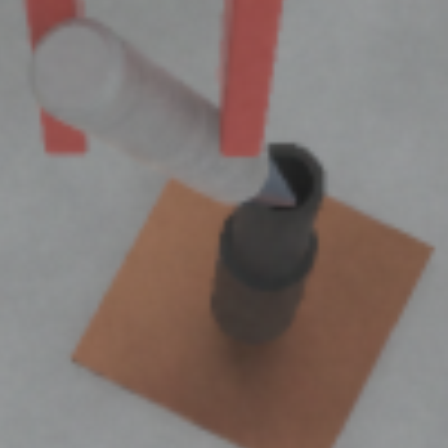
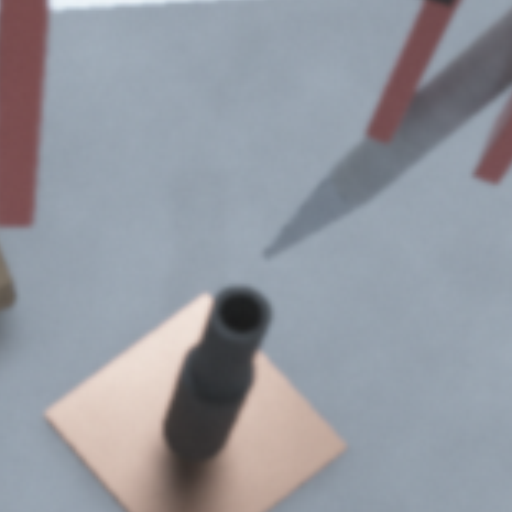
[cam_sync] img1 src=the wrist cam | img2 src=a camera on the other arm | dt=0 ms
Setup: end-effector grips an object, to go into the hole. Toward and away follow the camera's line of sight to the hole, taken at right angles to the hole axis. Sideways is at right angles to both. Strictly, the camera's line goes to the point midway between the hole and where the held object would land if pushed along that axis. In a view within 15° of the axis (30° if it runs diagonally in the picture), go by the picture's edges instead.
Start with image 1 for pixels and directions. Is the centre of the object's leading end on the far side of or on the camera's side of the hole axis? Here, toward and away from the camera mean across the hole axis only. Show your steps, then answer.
Image 1: tip at (290,201), hole at (283,182)
Image 2: tip at (265,255), hole at (240,313)
Let g be the gap along the axis, d the offset away from image 1's camera, and s the offset to the right in image 1
s ≈ 1.6 mm
In image 1 it looks -2.3 mm out along the axis: 0.38 g + 0.93 d - 0.01 s = -2.3
In image 2 it looks 11.8 mm out along the axis: 0.48 g - 0.84 d + 0.25 s = 11.8
Solving: g = 11.3 mm, d = -7.1 mm
Final answer: camera's side
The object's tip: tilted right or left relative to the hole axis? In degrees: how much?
right, 17°
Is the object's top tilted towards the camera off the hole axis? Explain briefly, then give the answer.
Tip at (290,201)
50 mm back along its center line: (171,128)
If it were straight, that would be at (335,29)
The difference has a component of 118.1 px towards the camera
At about 8.86 px/mm, that's 118.1 / 8.86 = 13.3 mm
Its top leans asin(13.3 / 50) = 15° that way, so its tip points away from the camera
Final answer: yes
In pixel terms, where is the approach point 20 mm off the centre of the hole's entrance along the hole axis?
(297,126)
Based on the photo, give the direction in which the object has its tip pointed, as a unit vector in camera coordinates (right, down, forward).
[0.34, -0.01, 0.94]
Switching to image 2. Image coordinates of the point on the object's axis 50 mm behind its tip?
(439,108)
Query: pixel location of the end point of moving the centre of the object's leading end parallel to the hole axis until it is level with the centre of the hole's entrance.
(254,283)
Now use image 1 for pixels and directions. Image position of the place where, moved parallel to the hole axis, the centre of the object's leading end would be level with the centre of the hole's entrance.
(282,228)
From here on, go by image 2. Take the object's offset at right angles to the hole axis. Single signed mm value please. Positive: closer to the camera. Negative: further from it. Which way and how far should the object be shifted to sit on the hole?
7.2
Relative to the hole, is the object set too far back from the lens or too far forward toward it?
Too far back from the lens, 7.2 mm.
